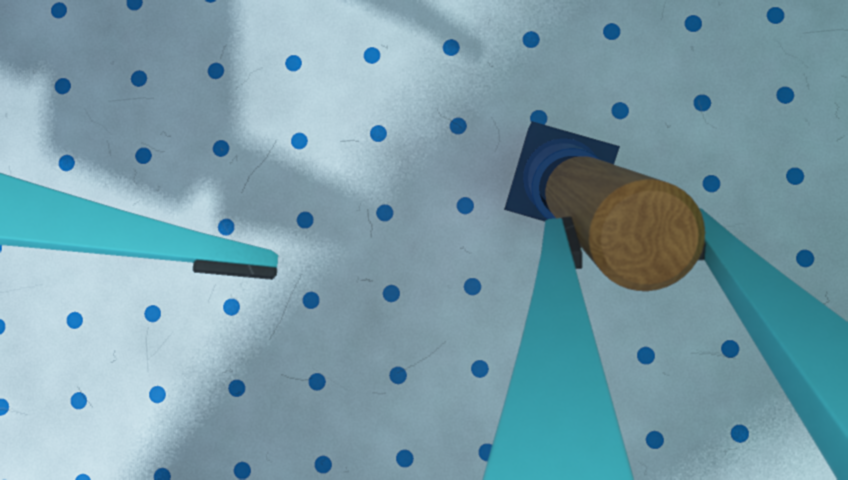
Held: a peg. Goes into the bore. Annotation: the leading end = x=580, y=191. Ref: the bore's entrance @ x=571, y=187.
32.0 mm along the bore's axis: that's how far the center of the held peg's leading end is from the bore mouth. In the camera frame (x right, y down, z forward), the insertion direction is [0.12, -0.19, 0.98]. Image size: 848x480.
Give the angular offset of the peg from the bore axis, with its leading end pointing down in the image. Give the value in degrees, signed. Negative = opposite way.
0

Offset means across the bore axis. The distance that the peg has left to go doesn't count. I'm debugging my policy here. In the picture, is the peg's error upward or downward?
Upward

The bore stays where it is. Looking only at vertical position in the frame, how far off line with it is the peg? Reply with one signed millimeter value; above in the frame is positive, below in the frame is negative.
+2.3 mm

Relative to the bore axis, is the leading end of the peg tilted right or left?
Left

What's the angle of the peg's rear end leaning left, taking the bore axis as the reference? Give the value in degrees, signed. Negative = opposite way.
-3
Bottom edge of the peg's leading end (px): x=579, y=220
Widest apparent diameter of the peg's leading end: 60 px
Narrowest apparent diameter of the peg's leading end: 57 px
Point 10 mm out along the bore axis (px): x=573, y=190
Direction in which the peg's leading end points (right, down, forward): [0.07, -0.18, 0.98]
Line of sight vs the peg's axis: 11°
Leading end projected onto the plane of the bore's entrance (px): x=571, y=181
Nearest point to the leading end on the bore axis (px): x=580, y=198
